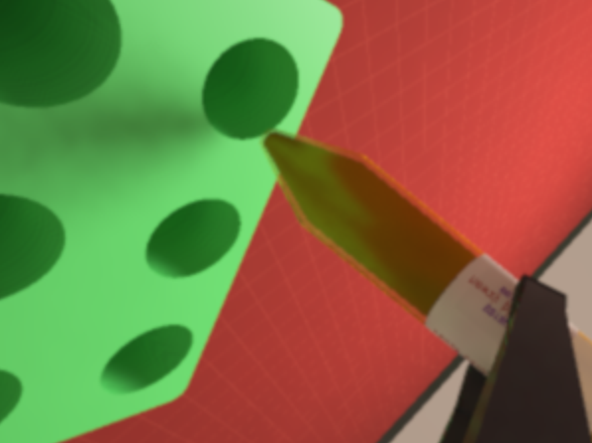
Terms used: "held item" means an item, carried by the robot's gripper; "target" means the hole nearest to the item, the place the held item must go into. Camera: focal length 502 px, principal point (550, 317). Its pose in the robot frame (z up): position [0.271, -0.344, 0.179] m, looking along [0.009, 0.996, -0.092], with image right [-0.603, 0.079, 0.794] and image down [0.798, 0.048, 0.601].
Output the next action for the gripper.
Swing the item's back end 6 degrees to the near side, pivoting on its tip. Shift the item 7.6 mm toward the top of the picture and 5.1 mm to the near side. Then push it straight in.

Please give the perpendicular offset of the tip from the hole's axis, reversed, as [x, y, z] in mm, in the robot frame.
[-7.8, -4.8, 0.0]

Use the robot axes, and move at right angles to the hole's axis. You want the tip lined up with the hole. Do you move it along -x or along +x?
-x

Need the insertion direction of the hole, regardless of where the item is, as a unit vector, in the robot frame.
[0.00, 0.00, -1.00]

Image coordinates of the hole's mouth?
(254, 91)

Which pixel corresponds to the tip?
(269, 138)

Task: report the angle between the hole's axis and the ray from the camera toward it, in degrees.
48 degrees

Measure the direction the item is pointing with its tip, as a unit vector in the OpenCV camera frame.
[-0.77, -0.63, -0.01]

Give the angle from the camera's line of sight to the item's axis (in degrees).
57 degrees

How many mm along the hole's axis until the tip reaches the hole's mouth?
7.6 mm

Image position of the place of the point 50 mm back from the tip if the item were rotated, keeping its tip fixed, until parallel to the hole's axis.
(408, 244)

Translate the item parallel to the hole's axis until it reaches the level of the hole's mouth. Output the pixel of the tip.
(249, 122)
